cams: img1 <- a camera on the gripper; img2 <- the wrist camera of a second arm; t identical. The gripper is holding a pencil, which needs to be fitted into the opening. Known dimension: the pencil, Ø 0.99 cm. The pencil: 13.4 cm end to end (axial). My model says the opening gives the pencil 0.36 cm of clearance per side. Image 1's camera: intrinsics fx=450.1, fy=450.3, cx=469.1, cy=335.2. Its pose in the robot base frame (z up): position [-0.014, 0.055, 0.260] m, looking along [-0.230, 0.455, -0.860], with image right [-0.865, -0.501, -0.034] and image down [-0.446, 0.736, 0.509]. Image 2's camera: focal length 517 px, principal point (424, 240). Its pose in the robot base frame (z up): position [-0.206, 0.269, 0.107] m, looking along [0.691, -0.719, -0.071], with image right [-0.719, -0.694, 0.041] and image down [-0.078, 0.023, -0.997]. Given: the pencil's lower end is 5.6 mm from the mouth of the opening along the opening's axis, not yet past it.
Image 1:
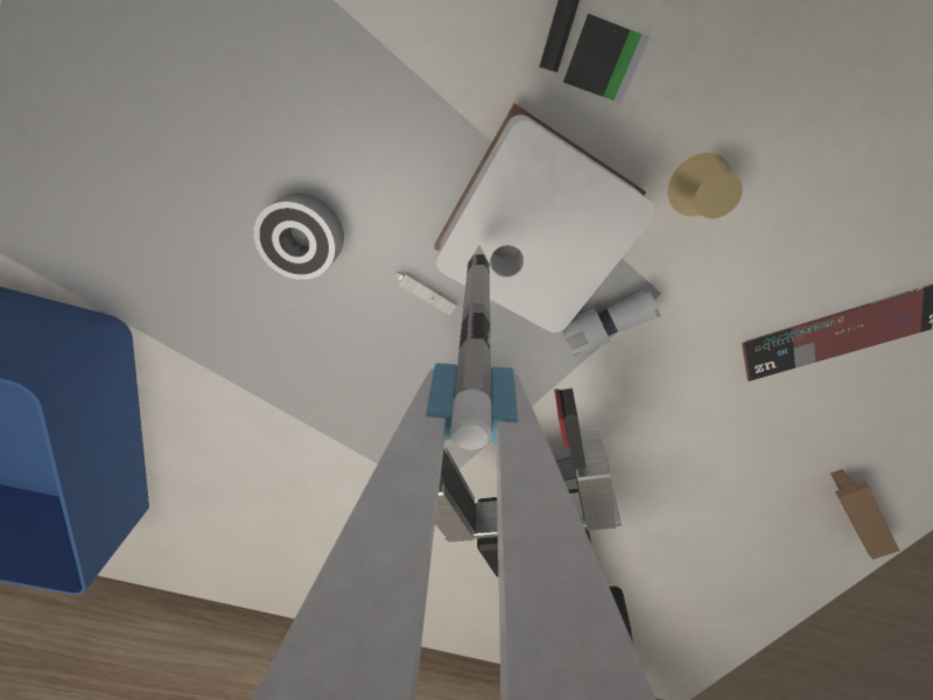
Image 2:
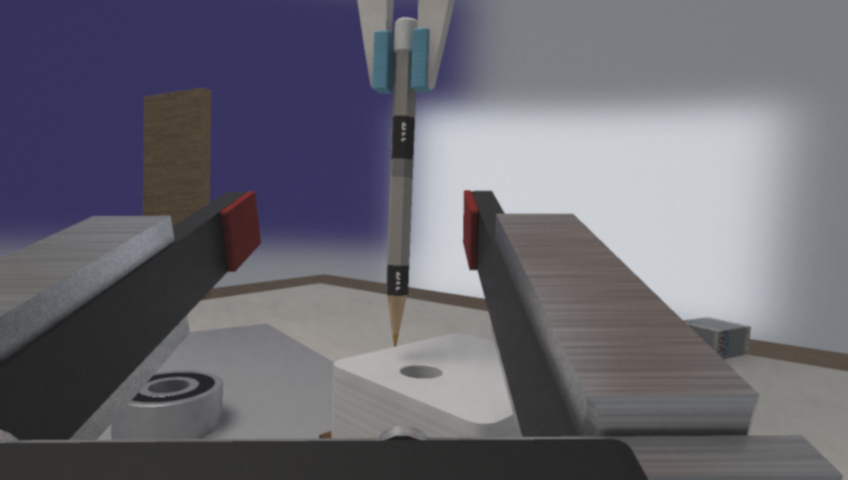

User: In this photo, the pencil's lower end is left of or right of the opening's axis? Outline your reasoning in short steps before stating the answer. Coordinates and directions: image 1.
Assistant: Leading end at (479, 246), opening at (507, 261)
Gap along the axis ≈ 5.6 mm
Pushed straight in, it lands at (479, 242)
Its miss has a component of 27.0 px left
Scale that way ≈ 1.96 px/mm
Offset = 27.0 / 1.96 = 13.8 mm
=> Left
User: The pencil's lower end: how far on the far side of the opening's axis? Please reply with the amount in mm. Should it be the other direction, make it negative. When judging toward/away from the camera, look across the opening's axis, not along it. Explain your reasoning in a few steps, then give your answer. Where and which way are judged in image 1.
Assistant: Image 1: leading end at (479, 246), opening at (507, 261)
Image 2: leading end at (395, 346), opening at (421, 370)
Let g be the gap along the axis, d the offset away from image 1's camera, and s the offset to the right in image 1
s ≈ -13.7 mm
In image 1 it looks -9.0 mm out along the axis: 0.37 g + 0.93 d + 0.07 s = -9.0
In image 2 it looks 9.4 mm out along the axis: 0.95 g - 0.31 d - 0.05 s = 9.4
Solving: g = 5.6 mm, d = -10.9 mm
=> -10.9
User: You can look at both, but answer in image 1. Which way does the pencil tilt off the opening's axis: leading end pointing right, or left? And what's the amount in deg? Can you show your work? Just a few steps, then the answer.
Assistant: Leading end at (479, 246)
50 mm back along its center line: (477, 288)
If it were straight, that would be at (477, 288)
The difference has a component of 0.0 px left
At about 2.51 px/mm, that's 0.0 / 2.51 = 0.0 mm
Its rear end leans asin(0.0 / 50) = 0° that way
=> 0 degrees
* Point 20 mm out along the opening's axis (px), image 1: (508, 276)
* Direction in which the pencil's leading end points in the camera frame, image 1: [0.03, -0.51, 0.86]
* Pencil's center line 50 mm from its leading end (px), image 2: (399, 228)
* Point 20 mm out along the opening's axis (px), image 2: (423, 321)
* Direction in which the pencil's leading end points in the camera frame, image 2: [-0.04, 1.00, 0.07]
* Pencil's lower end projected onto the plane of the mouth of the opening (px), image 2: (394, 359)
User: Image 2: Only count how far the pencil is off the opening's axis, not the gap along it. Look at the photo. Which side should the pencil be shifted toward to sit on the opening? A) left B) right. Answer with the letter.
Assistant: B
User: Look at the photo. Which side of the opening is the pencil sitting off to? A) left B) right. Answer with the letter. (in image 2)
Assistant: A
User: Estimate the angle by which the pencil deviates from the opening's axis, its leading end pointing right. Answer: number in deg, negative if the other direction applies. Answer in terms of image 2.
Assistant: 0
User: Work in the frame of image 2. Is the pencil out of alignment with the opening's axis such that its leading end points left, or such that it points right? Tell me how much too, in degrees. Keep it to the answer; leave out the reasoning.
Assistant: 0 degrees
